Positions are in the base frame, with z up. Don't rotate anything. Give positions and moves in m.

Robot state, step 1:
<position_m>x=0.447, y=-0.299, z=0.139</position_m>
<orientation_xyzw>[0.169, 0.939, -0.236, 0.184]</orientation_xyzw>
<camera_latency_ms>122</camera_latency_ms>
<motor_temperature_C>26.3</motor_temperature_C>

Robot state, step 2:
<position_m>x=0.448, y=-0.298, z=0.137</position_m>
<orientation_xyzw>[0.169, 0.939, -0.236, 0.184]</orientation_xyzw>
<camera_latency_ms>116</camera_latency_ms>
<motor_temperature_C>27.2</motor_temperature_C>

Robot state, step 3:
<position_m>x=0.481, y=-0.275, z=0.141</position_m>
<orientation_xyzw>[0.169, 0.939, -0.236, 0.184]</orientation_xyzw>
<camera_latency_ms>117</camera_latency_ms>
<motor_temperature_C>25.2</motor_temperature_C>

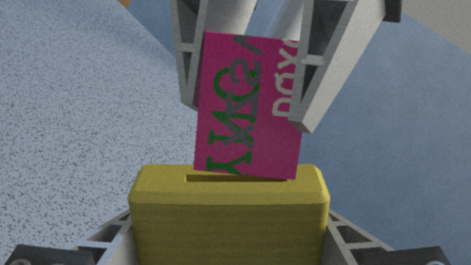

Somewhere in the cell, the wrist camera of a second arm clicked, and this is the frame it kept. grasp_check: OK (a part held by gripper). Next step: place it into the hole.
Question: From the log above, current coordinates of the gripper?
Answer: x=0.481, y=-0.275, z=0.141

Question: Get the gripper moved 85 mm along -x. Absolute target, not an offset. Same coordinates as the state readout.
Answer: x=0.396, y=-0.275, z=0.141
